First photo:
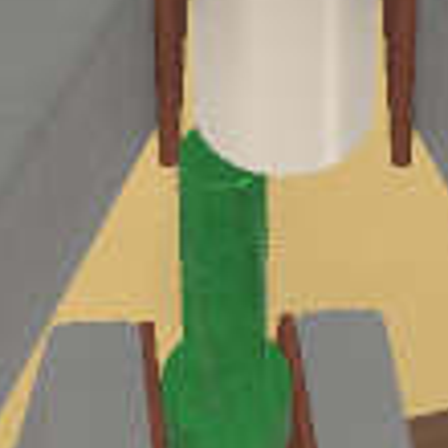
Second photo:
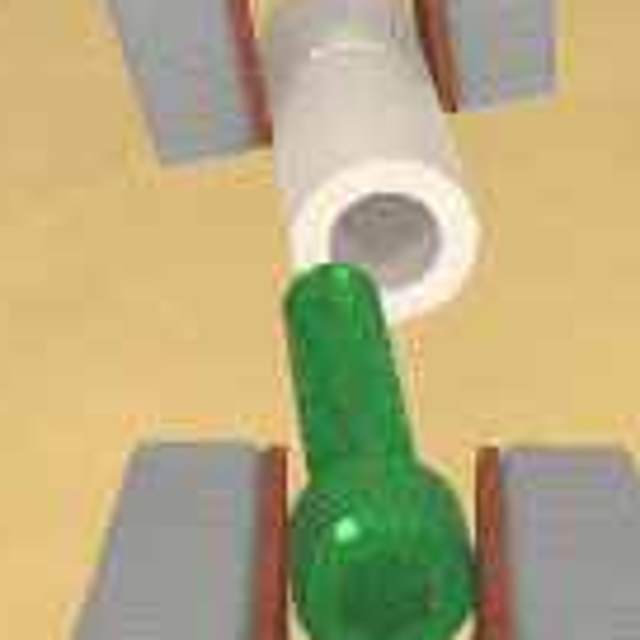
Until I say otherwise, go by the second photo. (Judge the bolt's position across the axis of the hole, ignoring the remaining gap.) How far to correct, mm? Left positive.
-5.3 mm
